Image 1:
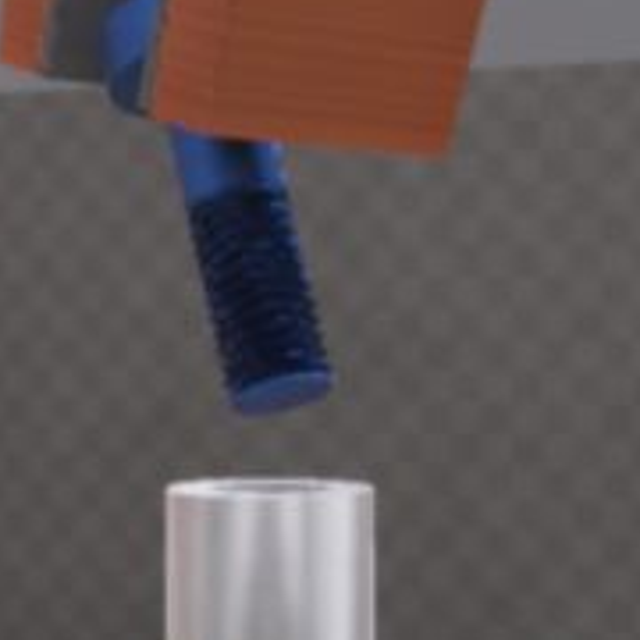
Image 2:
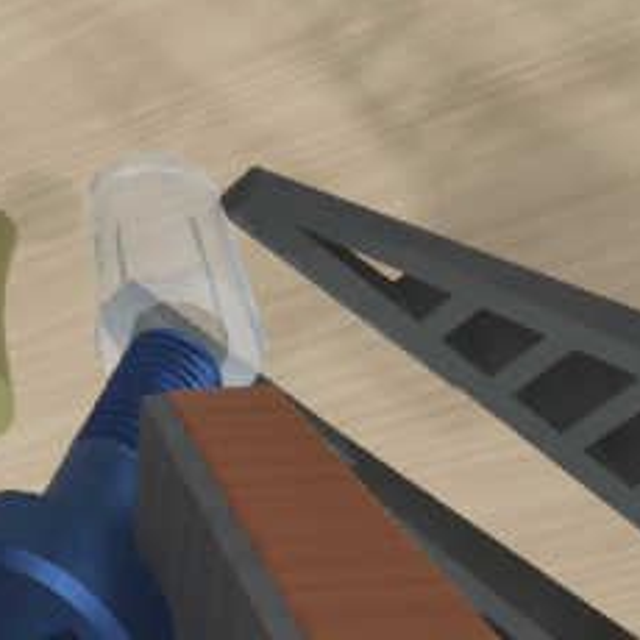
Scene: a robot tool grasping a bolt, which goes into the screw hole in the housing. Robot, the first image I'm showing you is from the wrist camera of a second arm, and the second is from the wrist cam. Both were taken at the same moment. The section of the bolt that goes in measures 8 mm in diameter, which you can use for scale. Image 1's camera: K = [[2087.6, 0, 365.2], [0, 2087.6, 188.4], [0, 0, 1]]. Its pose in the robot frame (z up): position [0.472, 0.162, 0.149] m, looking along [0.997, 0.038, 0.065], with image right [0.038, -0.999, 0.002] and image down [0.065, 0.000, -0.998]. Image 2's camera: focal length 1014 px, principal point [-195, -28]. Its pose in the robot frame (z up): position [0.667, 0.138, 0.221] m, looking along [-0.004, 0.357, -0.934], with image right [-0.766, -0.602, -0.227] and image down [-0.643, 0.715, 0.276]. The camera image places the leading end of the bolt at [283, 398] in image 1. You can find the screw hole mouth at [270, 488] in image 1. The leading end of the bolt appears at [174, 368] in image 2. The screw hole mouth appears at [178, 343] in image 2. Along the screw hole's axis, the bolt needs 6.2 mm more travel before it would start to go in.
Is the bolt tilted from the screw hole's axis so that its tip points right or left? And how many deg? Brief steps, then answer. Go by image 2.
Tip at [174, 368]
20 mm back along its center line: [91, 533]
If it were straight, that would be at [210, 565]
The difference has a component of 113.3 px left
At about 15.51 px/mm, that's 113.3 / 15.51 = 7.3 mm
Its tail end leans asin(7.3 / 20) = 21° that way, so its tip points right
Answer: Right, 21°
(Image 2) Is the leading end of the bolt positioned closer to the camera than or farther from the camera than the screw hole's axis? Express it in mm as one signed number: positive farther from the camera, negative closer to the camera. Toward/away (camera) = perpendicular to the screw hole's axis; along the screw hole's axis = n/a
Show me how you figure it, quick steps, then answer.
Image 2: tip at [174, 368], screw hole at [178, 343]
Image 1: tip at [283, 398], screw hole at [270, 488]
Let g be the gap along the axis, d the offset away from image 2's camera, and s the offset to the right in image 2
s ≈ -0.7 mm
In image 2 it looks 1.9 mm out along the axis: 0.59 g + 0.81 d = 1.9
In image 1 it looks 6.4 mm out along the axis: 1.0 g - 0.06 d - 0.06 s = 6.4
Solving: g = 6.2 mm, d = -2.2 mm
Answer: -2.2
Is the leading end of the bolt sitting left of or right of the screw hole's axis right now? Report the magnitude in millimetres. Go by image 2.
Left, 0.7 mm
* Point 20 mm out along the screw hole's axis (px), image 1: [271, 205]
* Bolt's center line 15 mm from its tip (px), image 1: [238, 207]
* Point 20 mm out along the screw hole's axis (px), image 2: [212, 517]
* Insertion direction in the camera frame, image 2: [0.22, -0.28, 0.93]
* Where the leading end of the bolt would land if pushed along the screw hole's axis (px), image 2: [166, 323]
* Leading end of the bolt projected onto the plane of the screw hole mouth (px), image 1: [282, 485]
